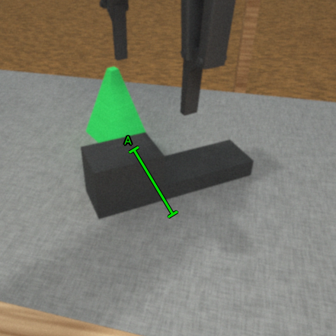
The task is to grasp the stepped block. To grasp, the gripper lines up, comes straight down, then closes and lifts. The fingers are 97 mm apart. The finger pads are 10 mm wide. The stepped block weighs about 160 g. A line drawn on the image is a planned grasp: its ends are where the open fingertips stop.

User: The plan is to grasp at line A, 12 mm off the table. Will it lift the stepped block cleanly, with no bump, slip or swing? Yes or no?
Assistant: Yes
